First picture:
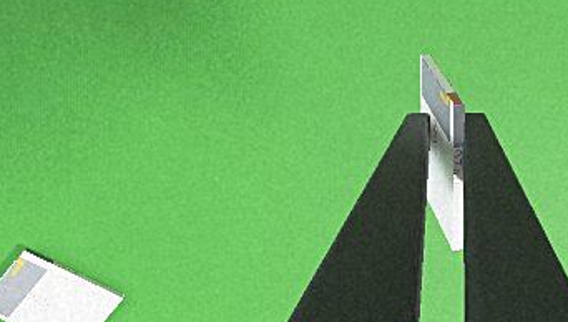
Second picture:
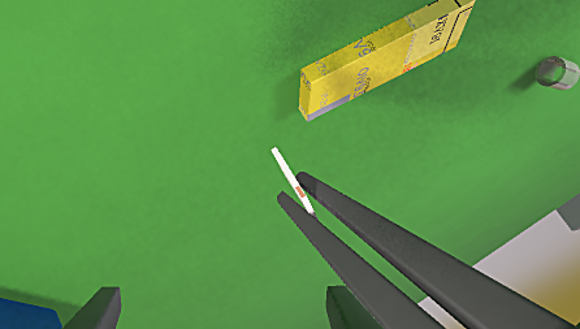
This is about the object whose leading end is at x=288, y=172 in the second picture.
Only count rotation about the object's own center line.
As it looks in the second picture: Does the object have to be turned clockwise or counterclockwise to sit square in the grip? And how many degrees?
Counterclockwise, 17°

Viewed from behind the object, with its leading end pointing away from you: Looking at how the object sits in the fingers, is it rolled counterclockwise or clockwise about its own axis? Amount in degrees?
Counterclockwise, 17°

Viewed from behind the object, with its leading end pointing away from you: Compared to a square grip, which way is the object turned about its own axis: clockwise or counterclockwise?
Counterclockwise

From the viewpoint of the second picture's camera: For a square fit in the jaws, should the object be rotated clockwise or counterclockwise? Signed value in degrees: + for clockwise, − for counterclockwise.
-17
